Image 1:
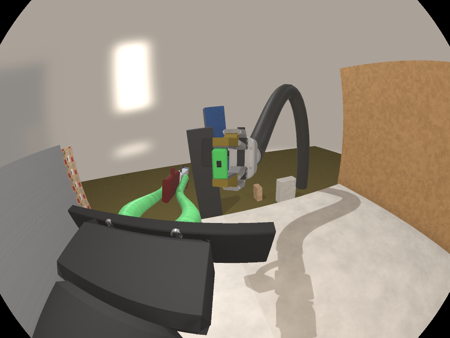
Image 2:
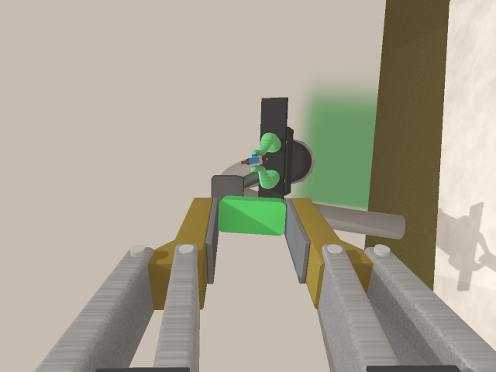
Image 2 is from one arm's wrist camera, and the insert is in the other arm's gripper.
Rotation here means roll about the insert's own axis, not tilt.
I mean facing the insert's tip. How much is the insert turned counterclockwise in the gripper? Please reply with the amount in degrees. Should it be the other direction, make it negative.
+10

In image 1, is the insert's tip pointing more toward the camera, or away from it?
away
